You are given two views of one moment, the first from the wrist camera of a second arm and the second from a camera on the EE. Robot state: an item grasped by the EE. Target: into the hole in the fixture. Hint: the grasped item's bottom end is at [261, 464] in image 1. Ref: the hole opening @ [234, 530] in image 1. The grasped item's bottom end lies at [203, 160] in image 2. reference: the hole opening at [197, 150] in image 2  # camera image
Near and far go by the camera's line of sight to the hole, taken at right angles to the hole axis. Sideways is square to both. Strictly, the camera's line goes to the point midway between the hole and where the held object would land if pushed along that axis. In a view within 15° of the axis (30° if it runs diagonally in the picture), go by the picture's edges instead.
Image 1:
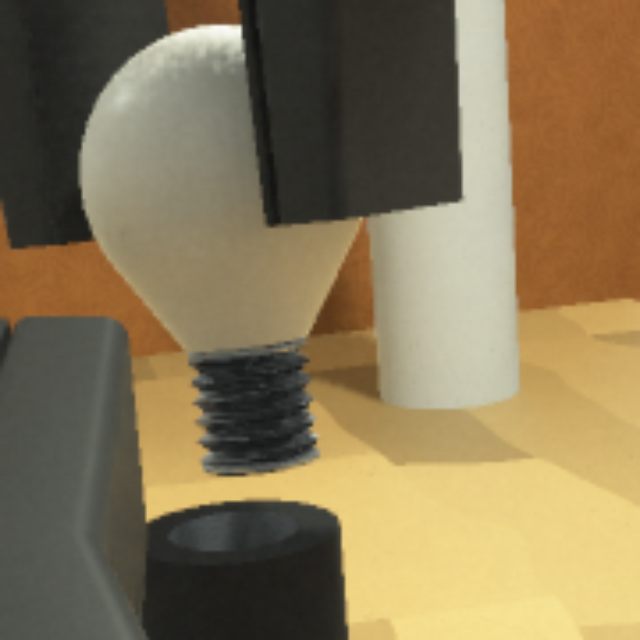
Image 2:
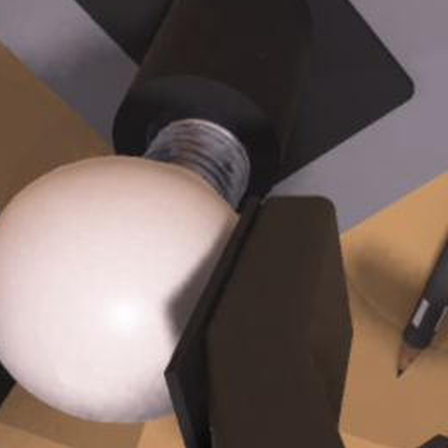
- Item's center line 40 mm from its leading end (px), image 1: [215, 103]
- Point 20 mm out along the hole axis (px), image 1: [218, 359]
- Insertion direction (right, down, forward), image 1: [0.07, 0.95, 0.31]
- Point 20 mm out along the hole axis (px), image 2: [169, 224]
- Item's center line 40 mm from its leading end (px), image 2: [103, 329]
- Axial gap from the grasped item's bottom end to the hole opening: 8 mm
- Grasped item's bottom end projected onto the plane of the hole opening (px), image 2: [212, 134]
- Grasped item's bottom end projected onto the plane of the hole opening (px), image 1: [267, 527]

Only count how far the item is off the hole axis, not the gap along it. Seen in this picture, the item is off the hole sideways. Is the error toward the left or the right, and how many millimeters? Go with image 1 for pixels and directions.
Toward the right, 4 mm

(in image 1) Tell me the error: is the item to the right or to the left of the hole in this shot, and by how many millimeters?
To the right, 4 millimeters

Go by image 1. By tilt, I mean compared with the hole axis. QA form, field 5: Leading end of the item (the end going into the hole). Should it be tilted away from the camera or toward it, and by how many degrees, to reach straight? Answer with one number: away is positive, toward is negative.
5°

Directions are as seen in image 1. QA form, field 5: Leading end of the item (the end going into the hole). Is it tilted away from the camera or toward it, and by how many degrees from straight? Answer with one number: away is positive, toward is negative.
-5°

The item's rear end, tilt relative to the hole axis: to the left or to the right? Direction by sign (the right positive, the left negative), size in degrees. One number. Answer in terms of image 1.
-2

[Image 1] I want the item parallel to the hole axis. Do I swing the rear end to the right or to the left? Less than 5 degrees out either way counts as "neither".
neither

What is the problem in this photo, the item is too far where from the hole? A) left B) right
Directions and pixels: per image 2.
B
